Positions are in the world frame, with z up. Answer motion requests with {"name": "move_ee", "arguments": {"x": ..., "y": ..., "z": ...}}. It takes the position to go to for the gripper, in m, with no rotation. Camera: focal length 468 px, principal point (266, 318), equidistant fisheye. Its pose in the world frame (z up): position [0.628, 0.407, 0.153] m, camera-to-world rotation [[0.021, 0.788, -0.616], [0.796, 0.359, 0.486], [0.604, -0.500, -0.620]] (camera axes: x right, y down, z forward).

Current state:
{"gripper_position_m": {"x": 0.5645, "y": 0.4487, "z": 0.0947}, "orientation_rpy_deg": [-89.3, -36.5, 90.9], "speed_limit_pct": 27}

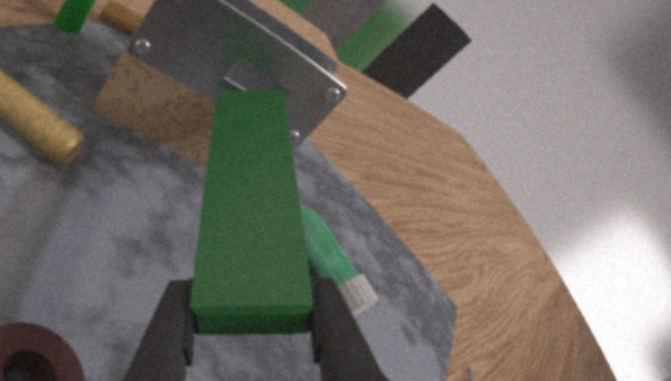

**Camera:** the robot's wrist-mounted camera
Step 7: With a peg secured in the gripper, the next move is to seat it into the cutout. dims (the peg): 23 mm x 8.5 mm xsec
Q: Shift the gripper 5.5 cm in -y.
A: {"name": "move_ee", "arguments": {"x": 0.5645, "y": 0.3937, "z": 0.0947}}
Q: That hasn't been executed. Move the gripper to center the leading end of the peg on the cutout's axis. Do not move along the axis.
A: {"name": "move_ee", "arguments": {"x": 0.5645, "y": 0.4495, "z": 0.0990}}
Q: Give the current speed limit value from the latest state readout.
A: 27%
